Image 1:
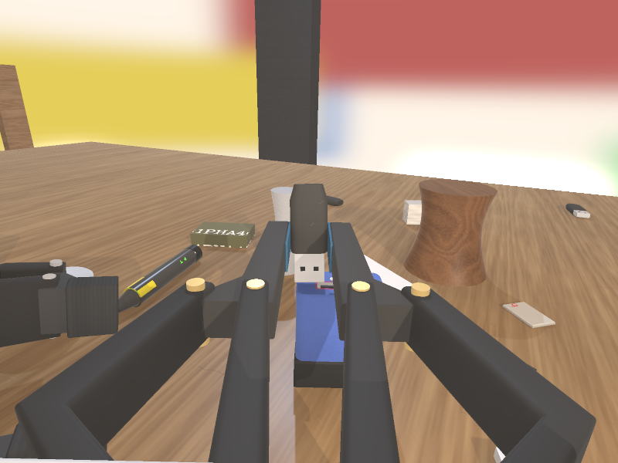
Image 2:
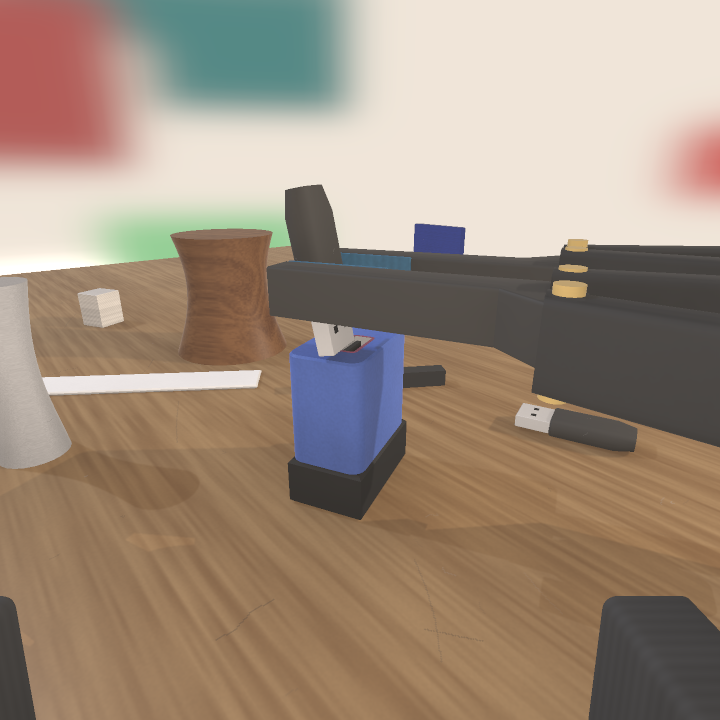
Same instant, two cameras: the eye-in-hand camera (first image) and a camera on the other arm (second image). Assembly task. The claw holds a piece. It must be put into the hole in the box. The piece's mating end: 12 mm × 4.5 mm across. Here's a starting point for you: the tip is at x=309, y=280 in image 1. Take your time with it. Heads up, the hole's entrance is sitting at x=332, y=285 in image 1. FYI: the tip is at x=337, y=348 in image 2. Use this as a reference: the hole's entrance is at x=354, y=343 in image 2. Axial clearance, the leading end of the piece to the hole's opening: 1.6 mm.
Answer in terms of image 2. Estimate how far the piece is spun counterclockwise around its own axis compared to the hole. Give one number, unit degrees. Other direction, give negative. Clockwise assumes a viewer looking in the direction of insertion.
0
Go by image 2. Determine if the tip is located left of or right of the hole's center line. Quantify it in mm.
5 mm left
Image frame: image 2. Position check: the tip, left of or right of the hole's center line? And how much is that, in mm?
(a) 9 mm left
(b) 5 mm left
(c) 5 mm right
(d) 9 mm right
b
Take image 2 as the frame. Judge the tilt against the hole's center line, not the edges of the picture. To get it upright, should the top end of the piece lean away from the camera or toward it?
toward
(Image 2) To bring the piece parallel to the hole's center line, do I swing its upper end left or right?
right
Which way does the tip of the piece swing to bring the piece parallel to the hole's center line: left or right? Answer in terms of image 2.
left
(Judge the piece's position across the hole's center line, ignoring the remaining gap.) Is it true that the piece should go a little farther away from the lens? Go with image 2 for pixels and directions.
Yes
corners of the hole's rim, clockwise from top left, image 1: x=317, y=282, x=347, y=282, x=348, y=288, x=317, y=288
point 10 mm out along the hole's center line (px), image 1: x=333, y=263
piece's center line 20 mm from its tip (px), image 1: x=309, y=232
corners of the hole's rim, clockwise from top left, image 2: x=335, y=349, x=355, y=335, x=372, y=338, x=353, y=352
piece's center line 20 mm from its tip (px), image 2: x=321, y=269
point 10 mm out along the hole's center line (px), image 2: x=354, y=307
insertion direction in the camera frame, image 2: [0.00, 0.94, 0.35]
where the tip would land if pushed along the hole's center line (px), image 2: x=337, y=354
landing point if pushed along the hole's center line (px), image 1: x=309, y=284
